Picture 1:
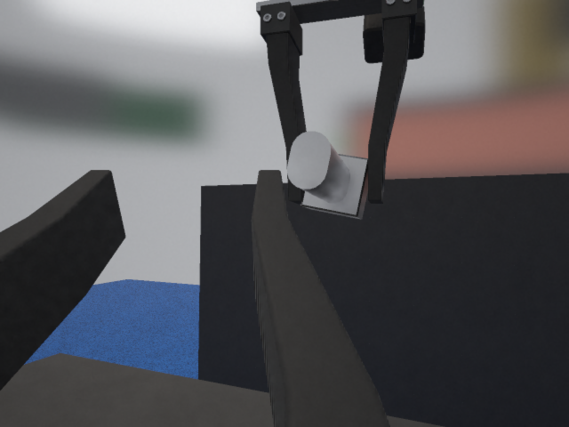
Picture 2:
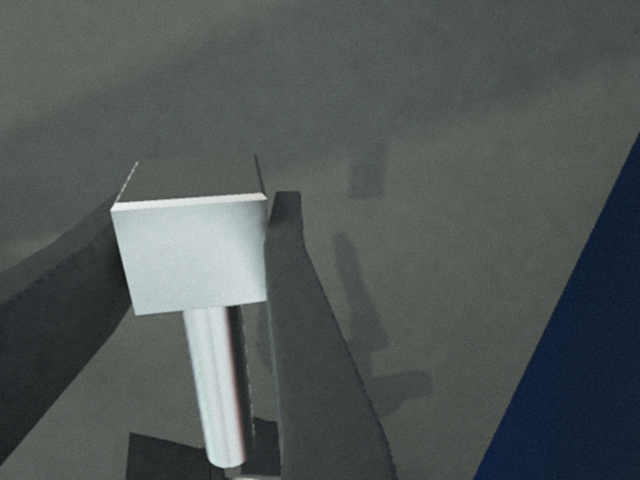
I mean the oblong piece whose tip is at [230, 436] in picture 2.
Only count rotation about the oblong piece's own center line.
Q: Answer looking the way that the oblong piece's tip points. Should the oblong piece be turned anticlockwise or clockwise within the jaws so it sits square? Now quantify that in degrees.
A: Clockwise, 11°
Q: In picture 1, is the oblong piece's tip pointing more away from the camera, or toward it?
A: Toward
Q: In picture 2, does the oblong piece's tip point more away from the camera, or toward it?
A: Away
